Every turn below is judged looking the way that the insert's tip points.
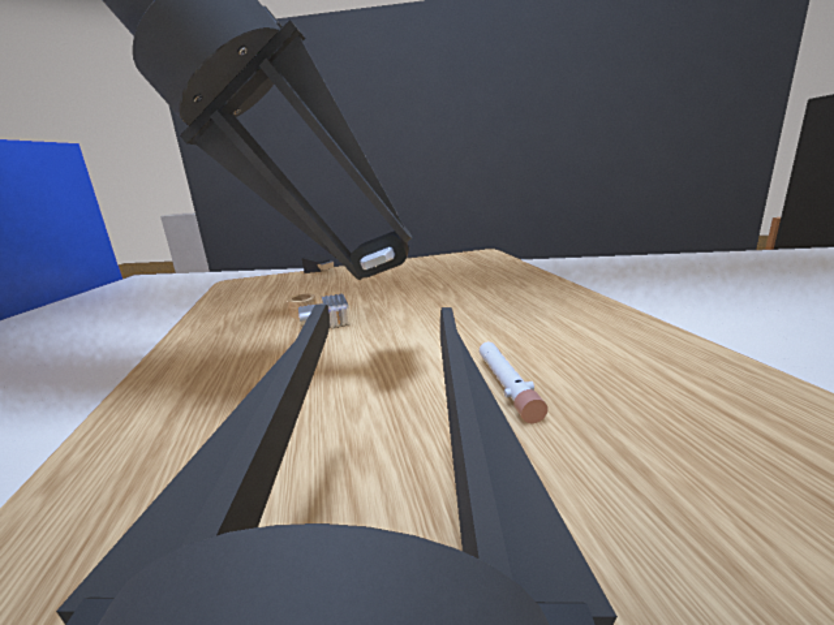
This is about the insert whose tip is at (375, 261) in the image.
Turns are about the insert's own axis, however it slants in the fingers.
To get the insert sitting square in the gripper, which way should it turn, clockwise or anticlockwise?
Clockwise
